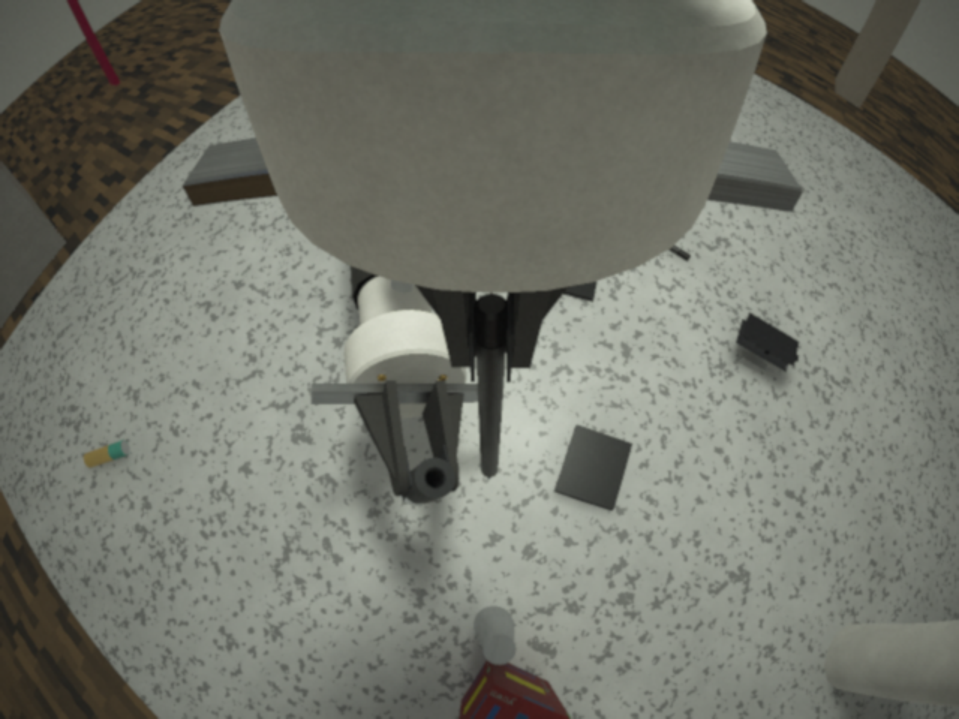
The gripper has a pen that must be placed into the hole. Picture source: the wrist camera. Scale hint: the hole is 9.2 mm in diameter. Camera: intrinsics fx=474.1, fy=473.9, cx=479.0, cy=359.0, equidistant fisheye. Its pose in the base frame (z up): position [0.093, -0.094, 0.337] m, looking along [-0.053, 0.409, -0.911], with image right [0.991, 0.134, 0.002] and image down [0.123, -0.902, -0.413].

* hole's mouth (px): x=435, y=477
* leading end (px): x=489, y=478
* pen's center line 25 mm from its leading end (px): x=489, y=460
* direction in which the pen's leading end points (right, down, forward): [0.01, 0.52, 0.85]
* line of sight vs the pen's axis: 17.0 degrees

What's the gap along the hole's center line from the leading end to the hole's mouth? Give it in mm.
Unclear from this far: probably 0 to 9 mm. A closer look would help.
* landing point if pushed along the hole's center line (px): x=485, y=479

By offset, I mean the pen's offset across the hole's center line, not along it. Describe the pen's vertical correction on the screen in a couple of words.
Move it up

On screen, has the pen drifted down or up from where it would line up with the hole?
Down

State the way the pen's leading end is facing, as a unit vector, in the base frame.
[0.03, -0.12, -0.99]

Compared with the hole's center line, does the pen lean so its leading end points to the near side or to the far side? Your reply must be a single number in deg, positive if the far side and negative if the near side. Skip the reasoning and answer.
+13.4

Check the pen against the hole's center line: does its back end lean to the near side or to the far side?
near side

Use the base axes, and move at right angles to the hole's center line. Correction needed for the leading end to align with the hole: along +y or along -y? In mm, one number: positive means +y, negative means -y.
-4

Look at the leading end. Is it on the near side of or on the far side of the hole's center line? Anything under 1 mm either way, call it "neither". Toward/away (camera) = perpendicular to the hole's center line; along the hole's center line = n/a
far side

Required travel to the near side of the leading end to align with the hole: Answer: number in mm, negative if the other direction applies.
+22

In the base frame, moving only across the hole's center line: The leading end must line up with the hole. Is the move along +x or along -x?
-x

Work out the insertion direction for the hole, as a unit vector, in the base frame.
[-0.32, -0.01, -0.95]
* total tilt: 21.2 degrees
